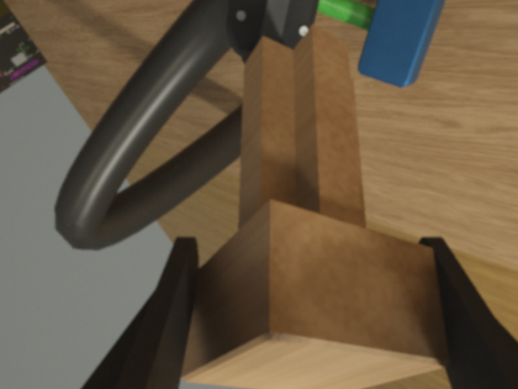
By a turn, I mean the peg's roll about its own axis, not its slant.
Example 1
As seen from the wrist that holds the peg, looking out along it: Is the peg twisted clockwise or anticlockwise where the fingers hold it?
clockwise

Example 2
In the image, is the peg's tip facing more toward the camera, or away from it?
away

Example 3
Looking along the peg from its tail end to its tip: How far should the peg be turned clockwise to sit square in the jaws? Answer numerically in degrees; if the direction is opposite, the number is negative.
-30

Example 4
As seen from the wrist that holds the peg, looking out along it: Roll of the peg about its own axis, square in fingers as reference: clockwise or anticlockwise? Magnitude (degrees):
clockwise, 30°
